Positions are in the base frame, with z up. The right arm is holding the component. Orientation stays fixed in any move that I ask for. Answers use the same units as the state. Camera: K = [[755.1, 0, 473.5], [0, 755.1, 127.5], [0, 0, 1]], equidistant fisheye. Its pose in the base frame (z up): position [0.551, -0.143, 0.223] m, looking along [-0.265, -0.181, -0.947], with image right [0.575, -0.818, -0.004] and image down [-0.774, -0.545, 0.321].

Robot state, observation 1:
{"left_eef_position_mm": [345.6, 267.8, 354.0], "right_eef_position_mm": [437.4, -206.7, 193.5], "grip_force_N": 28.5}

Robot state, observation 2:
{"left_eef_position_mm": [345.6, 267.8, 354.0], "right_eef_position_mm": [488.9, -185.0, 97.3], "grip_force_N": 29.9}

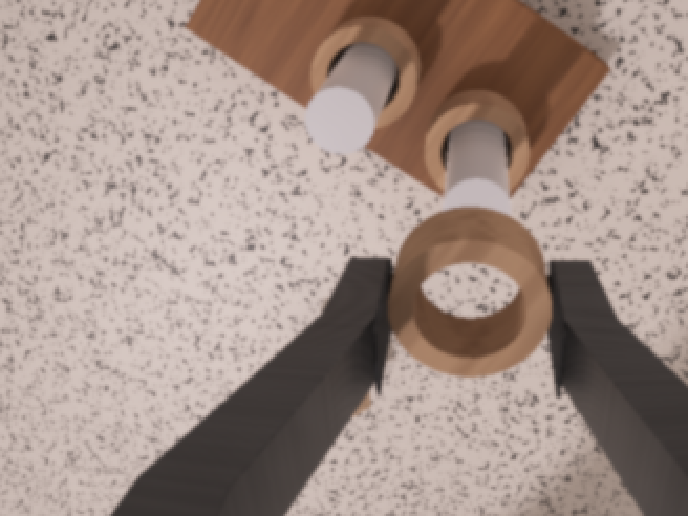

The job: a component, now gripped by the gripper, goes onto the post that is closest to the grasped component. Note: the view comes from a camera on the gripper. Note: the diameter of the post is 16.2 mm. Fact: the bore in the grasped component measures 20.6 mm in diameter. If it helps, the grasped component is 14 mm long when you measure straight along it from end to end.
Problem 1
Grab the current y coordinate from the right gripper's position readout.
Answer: -185.0 mm
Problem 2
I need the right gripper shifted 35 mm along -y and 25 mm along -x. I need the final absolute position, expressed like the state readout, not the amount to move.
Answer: [463.9, -220.0, 97.3]
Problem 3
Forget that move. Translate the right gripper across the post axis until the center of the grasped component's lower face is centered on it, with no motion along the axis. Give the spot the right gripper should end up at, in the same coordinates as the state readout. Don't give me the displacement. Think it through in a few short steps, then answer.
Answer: Now at [488.9, -185.0, 97.3]
Move by [-0.1, -1.6, 0.0]
x: 488.9 - 0.1 = 488.8
y: -185.0 - 1.6 = -186.6
z: 97.3 + 0.0 = 97.3
Final answer: [488.8, -186.6, 97.3]
